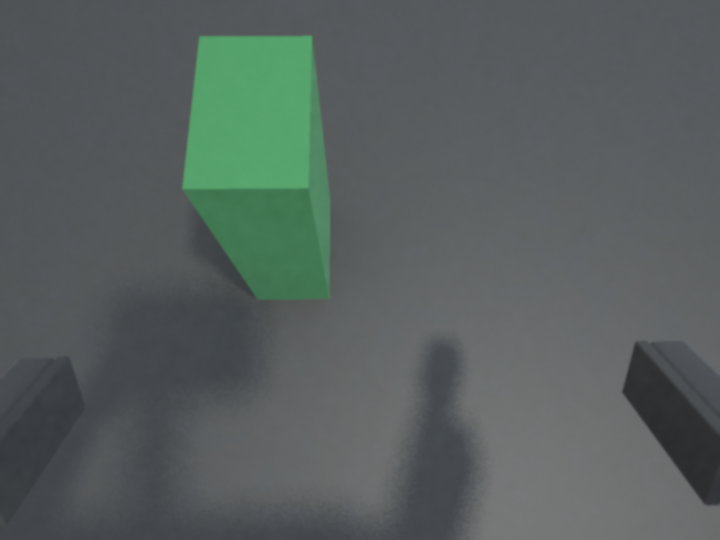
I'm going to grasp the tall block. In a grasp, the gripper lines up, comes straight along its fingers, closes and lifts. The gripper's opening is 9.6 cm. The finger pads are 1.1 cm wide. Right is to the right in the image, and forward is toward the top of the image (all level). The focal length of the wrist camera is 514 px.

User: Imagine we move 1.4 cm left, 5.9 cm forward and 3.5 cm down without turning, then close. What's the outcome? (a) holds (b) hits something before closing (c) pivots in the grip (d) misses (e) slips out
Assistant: a
